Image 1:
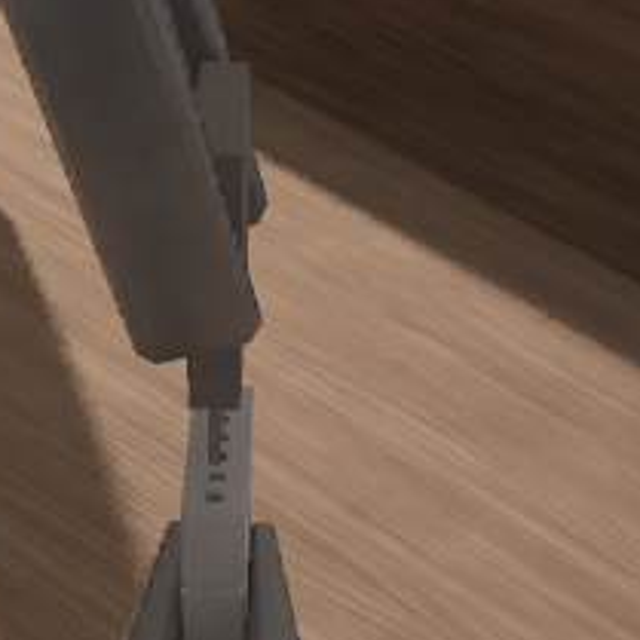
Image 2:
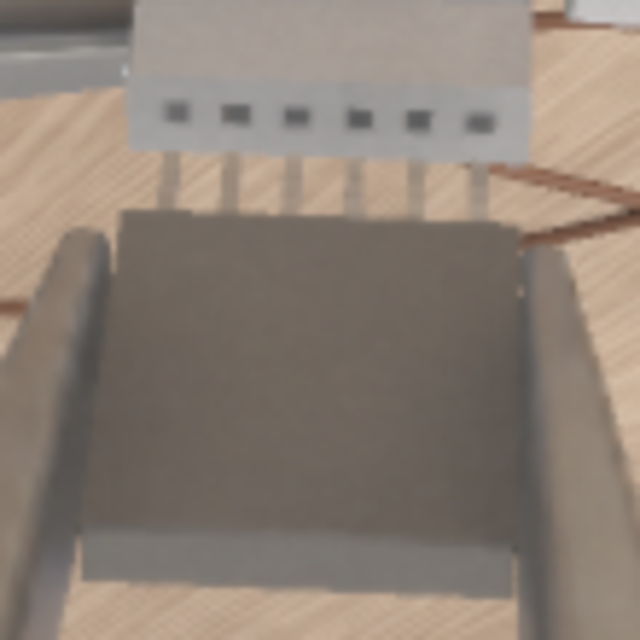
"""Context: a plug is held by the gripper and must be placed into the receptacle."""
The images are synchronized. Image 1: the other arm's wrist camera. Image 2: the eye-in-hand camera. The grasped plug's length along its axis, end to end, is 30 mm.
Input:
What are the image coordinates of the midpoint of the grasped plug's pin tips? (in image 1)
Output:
[219, 412]
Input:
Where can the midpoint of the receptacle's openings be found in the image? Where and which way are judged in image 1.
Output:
[219, 445]
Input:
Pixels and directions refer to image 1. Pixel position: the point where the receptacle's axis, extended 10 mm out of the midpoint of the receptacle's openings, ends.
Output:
[219, 352]
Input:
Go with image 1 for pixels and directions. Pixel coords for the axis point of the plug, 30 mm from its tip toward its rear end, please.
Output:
[220, 104]
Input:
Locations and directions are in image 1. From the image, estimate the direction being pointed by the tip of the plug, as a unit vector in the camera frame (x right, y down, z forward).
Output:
[0.00, 0.86, 0.51]
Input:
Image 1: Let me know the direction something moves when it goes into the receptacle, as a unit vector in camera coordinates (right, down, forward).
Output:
[0.00, 0.86, 0.51]
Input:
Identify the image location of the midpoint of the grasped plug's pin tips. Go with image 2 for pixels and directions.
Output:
[325, 162]
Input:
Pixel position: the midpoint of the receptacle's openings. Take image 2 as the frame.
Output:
[328, 120]
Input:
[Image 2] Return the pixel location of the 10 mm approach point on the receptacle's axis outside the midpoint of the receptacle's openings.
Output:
[319, 239]
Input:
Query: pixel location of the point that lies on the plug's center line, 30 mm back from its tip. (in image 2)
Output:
[297, 564]
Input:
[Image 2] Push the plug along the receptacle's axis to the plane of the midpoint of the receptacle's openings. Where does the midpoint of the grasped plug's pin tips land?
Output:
[328, 120]
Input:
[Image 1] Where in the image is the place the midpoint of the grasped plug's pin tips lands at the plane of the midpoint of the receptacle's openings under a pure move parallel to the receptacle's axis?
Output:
[219, 445]
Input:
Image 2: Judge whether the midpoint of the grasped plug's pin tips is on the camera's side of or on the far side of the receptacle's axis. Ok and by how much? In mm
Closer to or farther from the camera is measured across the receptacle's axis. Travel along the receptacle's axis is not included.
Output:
0.0 mm
